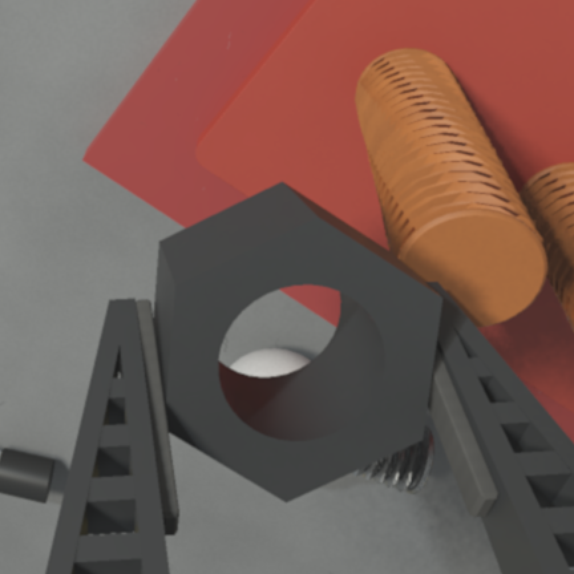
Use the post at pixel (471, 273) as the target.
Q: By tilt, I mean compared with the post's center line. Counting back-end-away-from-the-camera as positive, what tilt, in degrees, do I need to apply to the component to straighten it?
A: 10 degrees
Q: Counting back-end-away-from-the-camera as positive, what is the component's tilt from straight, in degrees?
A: -10 degrees
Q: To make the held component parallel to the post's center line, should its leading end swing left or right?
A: right
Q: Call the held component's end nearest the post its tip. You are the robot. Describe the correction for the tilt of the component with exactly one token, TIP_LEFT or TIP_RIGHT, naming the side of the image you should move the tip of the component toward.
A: TIP_RIGHT
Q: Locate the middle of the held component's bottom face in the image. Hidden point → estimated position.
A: (268, 309)
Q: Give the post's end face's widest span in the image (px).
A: 142 px
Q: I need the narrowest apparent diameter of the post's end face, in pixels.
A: 111 px
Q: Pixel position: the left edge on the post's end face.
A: (402, 280)
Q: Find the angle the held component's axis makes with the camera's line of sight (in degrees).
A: 26°
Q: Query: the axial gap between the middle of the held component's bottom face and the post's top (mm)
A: 6 mm
